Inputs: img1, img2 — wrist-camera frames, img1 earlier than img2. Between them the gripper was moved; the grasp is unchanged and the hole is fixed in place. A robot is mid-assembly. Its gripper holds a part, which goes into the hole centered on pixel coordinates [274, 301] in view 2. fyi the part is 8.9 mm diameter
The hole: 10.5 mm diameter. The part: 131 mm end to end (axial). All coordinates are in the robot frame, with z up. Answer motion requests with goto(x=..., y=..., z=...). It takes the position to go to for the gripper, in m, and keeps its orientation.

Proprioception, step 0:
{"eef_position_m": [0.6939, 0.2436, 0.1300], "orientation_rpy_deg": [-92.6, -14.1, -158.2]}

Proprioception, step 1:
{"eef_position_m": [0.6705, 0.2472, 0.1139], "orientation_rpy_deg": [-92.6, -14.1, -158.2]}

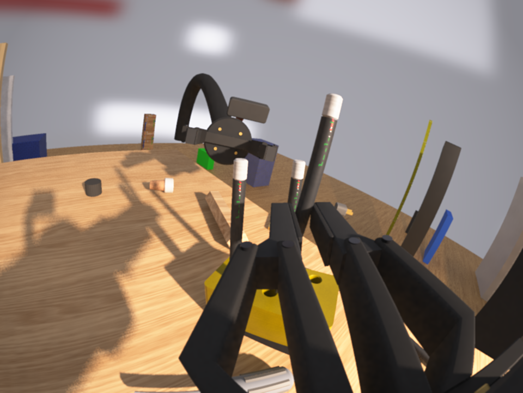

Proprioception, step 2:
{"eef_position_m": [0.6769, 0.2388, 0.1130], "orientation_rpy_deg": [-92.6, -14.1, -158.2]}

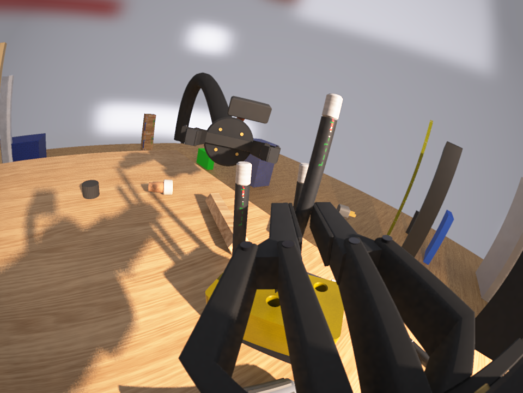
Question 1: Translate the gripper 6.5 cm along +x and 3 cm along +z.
goto(x=0.7419, y=0.2388, z=0.1430)
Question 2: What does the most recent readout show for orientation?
[-92.6, -14.1, -158.2]
